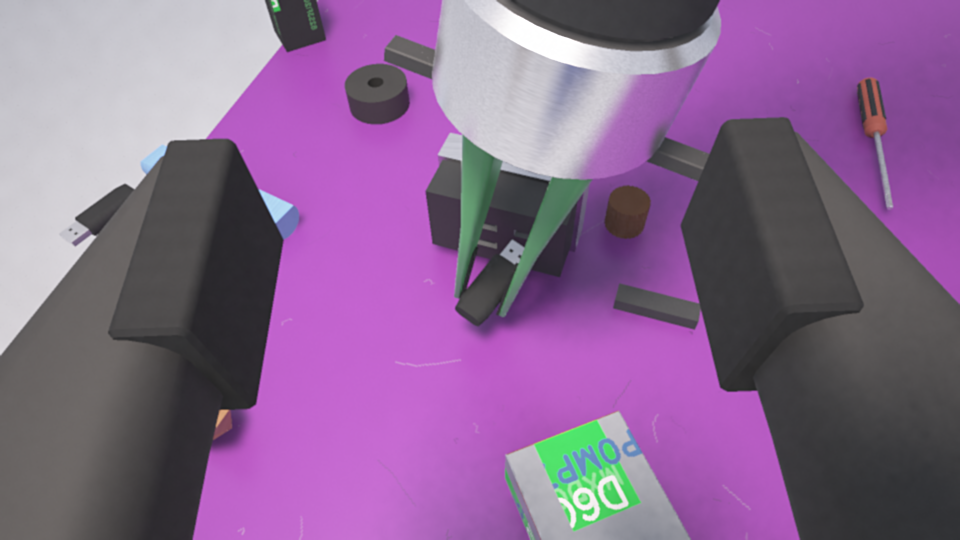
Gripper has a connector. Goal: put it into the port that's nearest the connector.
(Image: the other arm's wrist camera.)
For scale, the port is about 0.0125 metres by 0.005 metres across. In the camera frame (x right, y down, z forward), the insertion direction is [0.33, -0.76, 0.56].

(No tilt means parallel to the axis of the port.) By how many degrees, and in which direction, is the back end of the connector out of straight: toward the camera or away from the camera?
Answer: 9.3°, away from the camera
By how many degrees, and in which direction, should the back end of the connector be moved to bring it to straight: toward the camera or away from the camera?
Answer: 9.3°, toward the camera
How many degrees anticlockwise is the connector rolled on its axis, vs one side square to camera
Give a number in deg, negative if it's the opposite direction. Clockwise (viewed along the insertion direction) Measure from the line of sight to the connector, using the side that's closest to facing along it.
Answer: 9.5
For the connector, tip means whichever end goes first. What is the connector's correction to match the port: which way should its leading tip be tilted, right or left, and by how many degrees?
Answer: Left, 14.7 degrees
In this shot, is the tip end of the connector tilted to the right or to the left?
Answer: It's tilted to the right.
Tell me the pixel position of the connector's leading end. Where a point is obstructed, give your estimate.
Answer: [521, 247]
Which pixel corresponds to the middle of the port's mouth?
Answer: [525, 235]
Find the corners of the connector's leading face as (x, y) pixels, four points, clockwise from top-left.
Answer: [512, 239], [531, 252], [530, 256], [510, 243]
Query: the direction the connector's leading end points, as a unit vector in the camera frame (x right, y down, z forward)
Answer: [0.58, -0.72, 0.39]
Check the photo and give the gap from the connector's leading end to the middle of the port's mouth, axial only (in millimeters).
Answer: 7 mm
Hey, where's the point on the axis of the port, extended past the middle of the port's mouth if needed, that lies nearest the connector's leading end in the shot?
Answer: [521, 246]
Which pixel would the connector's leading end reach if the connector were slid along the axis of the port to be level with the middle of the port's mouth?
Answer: [525, 237]
